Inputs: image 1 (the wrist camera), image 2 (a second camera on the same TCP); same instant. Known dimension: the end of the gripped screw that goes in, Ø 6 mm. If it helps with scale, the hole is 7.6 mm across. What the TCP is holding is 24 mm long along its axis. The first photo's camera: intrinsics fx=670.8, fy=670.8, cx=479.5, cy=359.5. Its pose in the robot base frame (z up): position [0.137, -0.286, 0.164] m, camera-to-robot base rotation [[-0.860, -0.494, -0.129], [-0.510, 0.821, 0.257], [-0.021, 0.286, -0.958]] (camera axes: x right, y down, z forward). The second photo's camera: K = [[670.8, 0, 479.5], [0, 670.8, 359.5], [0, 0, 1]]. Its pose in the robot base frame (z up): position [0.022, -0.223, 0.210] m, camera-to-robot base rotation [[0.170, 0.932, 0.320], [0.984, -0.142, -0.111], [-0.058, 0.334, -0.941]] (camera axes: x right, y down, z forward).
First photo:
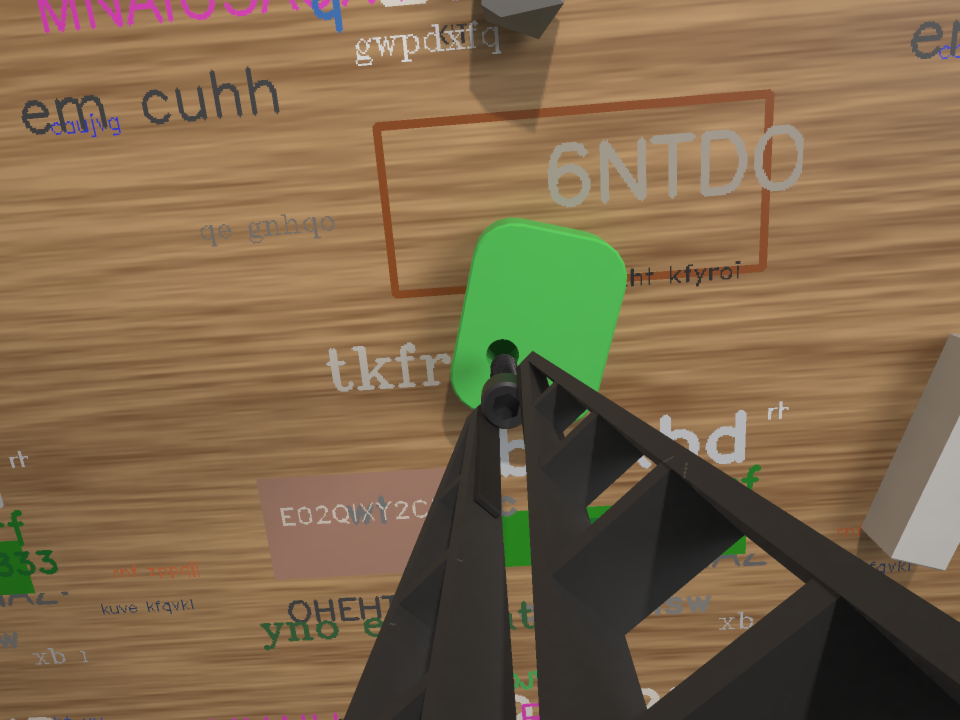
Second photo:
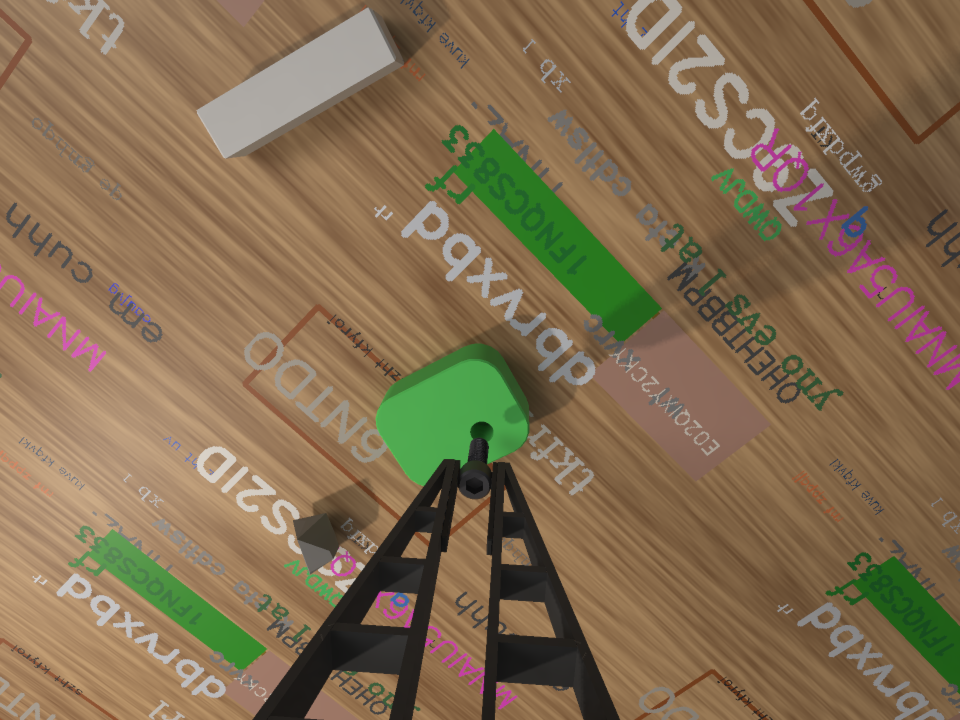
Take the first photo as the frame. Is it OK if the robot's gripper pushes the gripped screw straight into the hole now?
Yes. It's lined up and straight, so guide it straight in.
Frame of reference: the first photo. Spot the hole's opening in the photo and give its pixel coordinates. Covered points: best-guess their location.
[502, 355]
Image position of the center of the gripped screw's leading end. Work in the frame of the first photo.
[503, 366]
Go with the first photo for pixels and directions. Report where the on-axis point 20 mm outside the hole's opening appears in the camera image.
[503, 382]
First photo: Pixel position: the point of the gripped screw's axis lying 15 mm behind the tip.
[505, 389]
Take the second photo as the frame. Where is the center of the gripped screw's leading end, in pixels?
[479, 445]
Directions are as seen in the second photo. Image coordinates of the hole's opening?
[481, 432]
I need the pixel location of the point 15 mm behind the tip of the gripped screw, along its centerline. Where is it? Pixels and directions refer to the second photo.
[476, 469]
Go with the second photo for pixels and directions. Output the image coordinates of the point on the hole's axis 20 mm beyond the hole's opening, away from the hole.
[478, 462]
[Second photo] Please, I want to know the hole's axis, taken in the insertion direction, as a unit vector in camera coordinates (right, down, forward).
[0.06, -0.33, 0.94]
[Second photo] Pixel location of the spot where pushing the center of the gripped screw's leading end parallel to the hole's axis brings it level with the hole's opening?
[481, 432]
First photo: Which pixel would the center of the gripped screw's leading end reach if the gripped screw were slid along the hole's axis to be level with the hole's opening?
[503, 354]
